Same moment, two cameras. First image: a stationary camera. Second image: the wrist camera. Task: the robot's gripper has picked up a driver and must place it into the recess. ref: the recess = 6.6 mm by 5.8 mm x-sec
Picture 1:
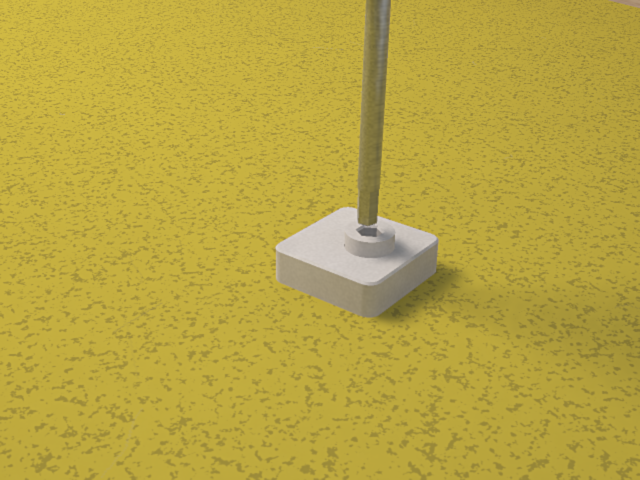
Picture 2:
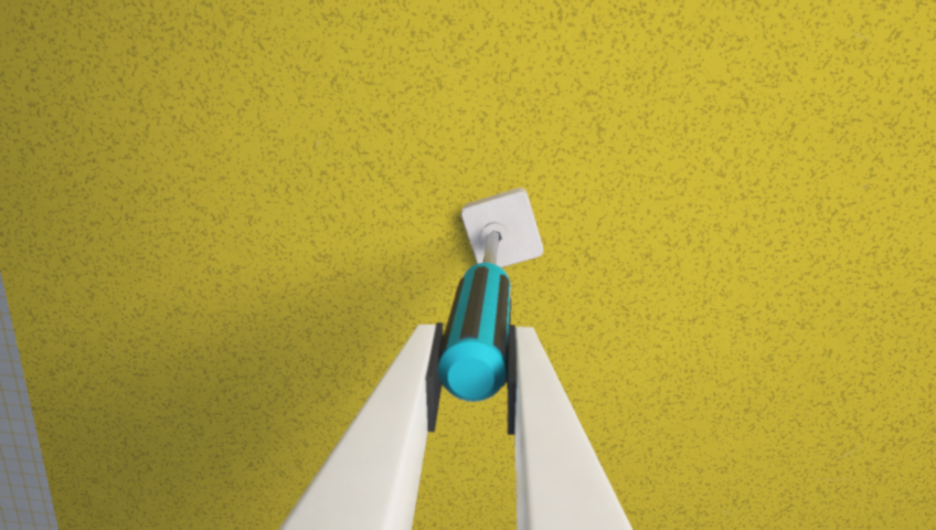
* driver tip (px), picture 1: (366, 221)
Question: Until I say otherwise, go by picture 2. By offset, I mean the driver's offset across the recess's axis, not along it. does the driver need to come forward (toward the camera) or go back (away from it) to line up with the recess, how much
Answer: back, 1.5 mm
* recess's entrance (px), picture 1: (370, 230)
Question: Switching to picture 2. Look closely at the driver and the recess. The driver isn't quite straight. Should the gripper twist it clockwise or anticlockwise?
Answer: anticlockwise
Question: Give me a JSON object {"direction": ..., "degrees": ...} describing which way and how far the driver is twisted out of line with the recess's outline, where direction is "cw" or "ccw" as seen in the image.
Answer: {"direction": "cw", "degrees": 18}
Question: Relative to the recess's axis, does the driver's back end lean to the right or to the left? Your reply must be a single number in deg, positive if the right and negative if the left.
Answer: -1
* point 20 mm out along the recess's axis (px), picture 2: (493, 250)
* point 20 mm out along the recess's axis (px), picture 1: (373, 161)
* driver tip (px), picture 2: (493, 236)
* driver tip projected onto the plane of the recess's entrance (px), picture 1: (366, 232)
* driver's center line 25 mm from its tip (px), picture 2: (491, 252)
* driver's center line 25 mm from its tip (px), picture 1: (371, 133)
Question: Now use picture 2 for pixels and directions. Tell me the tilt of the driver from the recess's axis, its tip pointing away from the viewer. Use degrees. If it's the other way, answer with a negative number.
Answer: 0
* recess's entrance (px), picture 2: (494, 237)
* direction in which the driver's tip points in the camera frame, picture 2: [0.09, -0.33, 0.94]
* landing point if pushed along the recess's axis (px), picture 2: (493, 234)
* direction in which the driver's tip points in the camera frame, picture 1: [-0.02, 0.87, 0.49]
